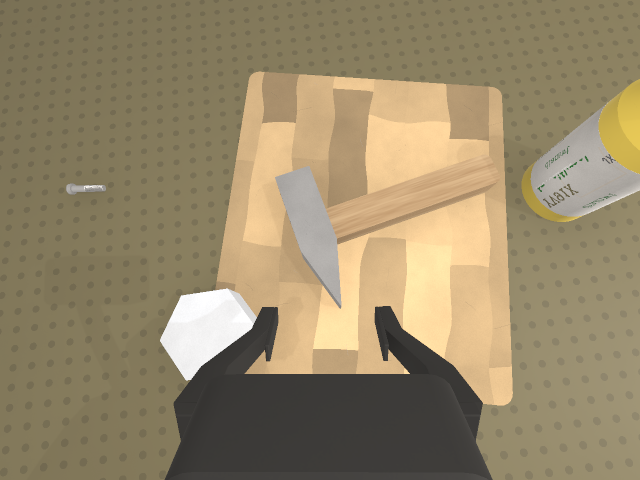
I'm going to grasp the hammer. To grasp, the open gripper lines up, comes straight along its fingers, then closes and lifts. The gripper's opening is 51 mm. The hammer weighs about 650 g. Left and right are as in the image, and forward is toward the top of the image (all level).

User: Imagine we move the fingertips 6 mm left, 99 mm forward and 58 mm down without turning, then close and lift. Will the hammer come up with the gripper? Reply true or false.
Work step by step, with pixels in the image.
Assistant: Open fingertips: (284, 183) and (352, 182)
Their height above the table: 45 mm
Way in: clear.
Between the pads: nothing. They close 16 mm short of it.
Answer: false
